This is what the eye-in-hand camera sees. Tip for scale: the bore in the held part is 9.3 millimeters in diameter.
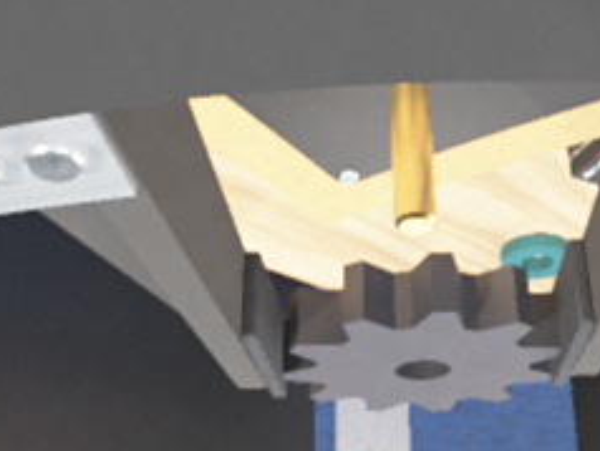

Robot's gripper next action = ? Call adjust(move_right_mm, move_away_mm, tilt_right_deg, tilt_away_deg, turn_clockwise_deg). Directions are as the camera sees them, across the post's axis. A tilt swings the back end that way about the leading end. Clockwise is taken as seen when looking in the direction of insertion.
adjust(0.0, 1.5, 0, 0, 0)
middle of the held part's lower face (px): (420, 317)
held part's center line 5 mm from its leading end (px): (421, 345)
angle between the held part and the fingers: 90°
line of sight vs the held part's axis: 66°
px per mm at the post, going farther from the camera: 2.8
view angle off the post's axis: 60°
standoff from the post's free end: 0.0186 m
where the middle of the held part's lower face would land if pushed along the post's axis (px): (415, 222)
